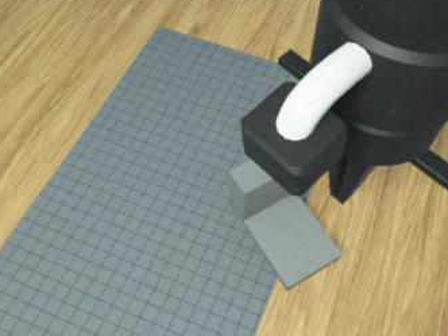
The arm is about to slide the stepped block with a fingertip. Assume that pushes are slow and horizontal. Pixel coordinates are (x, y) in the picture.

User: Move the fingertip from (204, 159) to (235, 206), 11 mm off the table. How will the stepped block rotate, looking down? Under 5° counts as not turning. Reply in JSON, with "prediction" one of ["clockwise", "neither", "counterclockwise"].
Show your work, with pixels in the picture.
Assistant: In the picture, it goes mostly down.
The center of mass is at (272, 202). Projected to the push's height, it's at (271, 207).
The push's line passes left of the center of mass.
Pushing down, left of the center of mass, turns it counterclockwise.
Answer: {"prediction": "counterclockwise"}
